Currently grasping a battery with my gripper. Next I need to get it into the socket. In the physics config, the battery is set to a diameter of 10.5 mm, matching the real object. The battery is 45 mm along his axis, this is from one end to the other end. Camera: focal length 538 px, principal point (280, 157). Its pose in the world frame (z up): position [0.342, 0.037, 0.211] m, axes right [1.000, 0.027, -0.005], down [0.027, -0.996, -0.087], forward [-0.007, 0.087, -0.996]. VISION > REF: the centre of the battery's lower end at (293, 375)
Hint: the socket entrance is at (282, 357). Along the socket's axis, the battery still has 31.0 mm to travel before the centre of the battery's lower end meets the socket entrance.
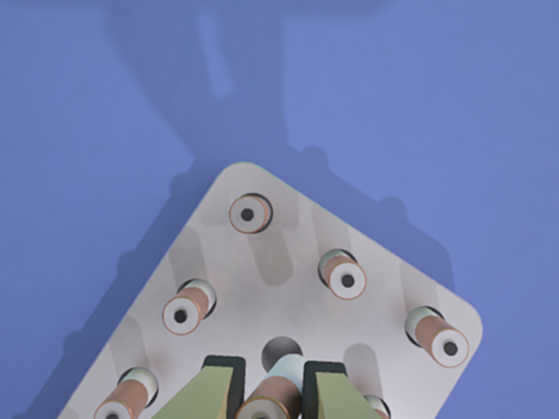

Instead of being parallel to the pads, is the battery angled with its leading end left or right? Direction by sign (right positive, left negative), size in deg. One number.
9
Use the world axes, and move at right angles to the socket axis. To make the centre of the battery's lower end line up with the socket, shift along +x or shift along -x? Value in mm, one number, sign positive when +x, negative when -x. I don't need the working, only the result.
-3
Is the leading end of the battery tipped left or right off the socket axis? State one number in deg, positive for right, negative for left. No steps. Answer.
8
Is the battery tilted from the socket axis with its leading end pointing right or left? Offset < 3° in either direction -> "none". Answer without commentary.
Right
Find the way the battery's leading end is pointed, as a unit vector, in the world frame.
[0.15, -0.09, -0.98]
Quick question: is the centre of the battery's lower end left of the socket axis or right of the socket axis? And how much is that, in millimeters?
3 mm right
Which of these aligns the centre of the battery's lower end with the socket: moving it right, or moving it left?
Left
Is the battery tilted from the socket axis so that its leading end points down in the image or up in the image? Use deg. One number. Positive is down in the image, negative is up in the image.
6
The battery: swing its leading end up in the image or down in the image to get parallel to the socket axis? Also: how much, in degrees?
6° up
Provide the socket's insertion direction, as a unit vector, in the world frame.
[0.00, 0.00, -1.00]
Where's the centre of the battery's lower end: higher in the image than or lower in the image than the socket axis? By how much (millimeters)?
4 mm higher
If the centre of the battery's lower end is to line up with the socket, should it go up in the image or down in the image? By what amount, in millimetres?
4 mm down
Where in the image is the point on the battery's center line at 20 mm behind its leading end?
(282, 394)
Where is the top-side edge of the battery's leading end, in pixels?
(294, 354)
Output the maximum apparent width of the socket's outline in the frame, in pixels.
43
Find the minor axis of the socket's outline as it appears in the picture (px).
42
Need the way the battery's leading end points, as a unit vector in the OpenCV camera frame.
[0.15, 0.18, 0.97]
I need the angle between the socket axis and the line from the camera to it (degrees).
15
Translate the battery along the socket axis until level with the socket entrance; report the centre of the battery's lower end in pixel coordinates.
(291, 344)
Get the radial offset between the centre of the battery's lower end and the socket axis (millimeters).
5
